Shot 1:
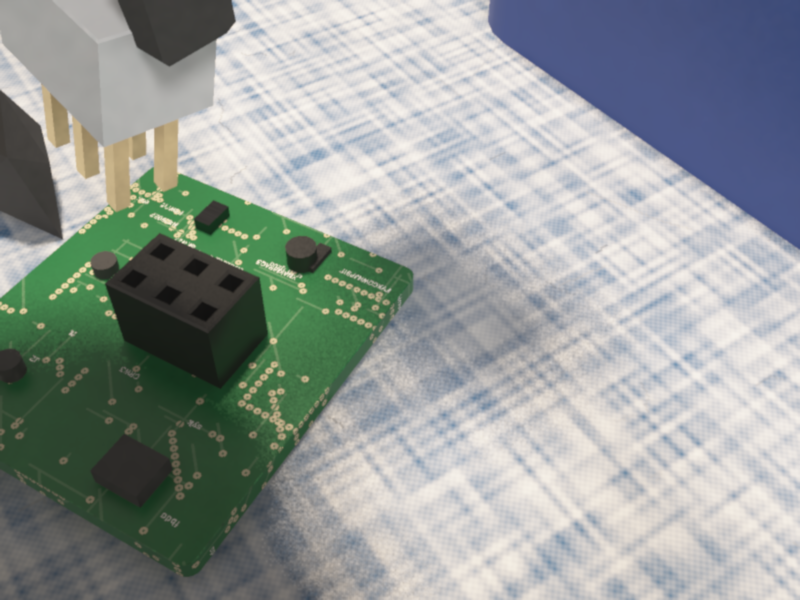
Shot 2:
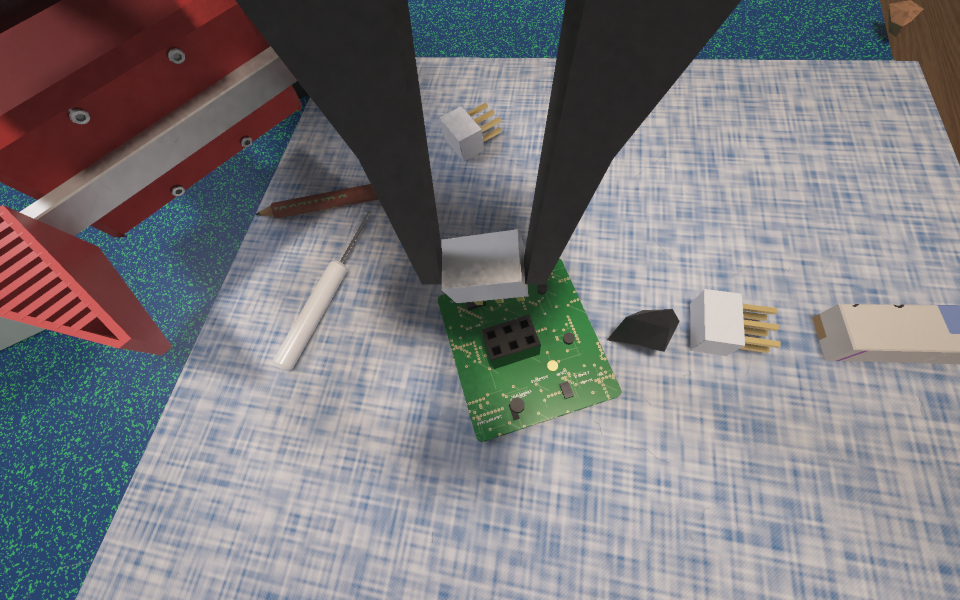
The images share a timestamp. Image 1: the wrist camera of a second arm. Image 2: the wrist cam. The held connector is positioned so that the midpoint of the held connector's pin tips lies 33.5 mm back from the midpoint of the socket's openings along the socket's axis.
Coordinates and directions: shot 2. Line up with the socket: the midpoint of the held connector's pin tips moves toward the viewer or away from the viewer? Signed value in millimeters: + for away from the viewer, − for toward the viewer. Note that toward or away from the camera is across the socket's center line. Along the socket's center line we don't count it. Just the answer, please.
-8.1
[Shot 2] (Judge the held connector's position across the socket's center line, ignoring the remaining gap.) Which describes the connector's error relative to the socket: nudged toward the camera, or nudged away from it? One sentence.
It's nudged away from the camera.
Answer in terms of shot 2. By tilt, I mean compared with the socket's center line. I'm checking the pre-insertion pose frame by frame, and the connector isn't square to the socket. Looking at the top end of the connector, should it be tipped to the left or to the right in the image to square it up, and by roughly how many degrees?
To the right, about 9°
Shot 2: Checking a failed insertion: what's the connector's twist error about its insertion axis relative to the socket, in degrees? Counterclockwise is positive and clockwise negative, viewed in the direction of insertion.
-17°
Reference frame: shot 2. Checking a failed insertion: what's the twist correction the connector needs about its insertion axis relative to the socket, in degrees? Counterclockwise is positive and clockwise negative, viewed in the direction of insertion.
17°
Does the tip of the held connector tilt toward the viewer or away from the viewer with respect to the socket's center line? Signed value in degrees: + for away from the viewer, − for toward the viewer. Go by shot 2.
6
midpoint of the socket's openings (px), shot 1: (182, 278)
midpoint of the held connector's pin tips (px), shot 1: (112, 162)
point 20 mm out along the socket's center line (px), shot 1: (162, 196)
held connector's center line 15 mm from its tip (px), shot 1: (108, 80)
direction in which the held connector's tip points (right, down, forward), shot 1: [-0.19, 0.64, 0.74]
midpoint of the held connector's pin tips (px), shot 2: (499, 290)
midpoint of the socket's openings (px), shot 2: (510, 336)
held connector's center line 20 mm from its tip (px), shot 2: (488, 272)
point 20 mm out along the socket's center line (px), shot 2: (508, 321)
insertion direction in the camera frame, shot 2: [0.11, 0.40, 0.91]
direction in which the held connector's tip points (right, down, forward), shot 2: [0.24, 0.27, 0.93]
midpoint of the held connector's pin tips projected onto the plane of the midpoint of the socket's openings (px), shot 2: (504, 320)
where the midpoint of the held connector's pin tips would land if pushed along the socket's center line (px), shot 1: (154, 309)
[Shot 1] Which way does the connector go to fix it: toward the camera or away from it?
Away from the camera, 5.7 mm.
